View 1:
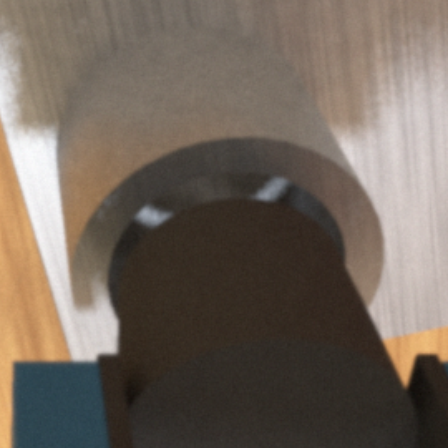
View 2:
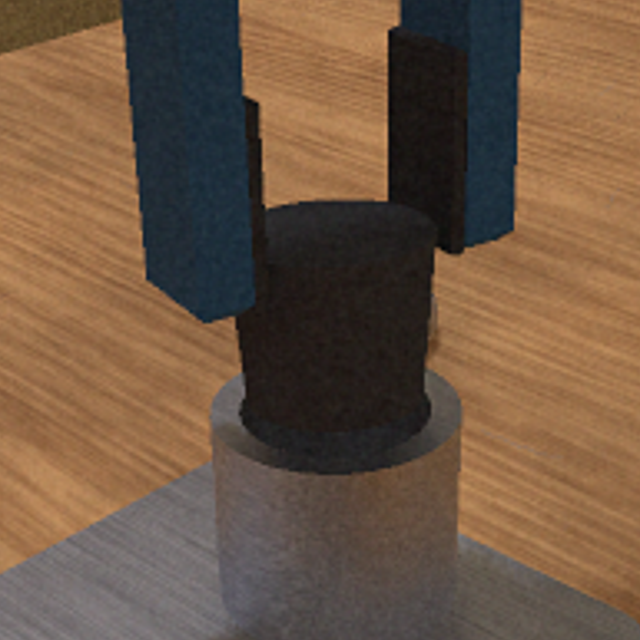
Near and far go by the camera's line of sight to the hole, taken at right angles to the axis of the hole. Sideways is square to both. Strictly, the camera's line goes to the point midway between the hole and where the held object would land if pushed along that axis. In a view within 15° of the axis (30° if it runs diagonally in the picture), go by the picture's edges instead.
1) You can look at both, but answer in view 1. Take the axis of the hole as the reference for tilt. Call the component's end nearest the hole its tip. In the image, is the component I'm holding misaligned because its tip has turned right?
Yes
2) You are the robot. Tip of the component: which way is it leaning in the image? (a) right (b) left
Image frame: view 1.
a
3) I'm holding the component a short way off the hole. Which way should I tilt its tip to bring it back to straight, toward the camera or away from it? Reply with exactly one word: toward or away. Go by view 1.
away
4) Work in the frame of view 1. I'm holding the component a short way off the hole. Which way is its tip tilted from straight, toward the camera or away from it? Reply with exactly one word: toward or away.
toward
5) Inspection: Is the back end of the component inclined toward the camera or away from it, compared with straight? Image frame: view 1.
The back end is inclined 4° away from the camera.
